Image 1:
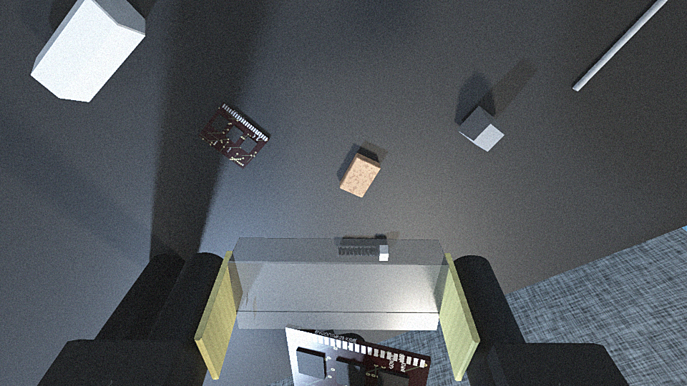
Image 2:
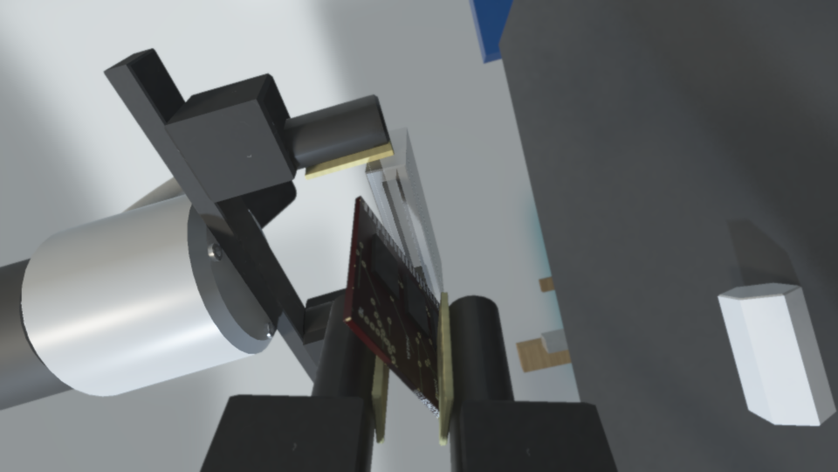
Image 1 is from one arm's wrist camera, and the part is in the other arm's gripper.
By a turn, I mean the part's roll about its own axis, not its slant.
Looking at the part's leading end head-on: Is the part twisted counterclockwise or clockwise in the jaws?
Clockwise

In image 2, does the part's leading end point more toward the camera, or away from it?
Away

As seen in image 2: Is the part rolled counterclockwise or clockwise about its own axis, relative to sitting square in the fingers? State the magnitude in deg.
Counterclockwise, 30 deg

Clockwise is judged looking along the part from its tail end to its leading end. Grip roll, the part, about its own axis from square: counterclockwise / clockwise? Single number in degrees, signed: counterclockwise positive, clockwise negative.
30

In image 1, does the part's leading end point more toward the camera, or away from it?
Toward
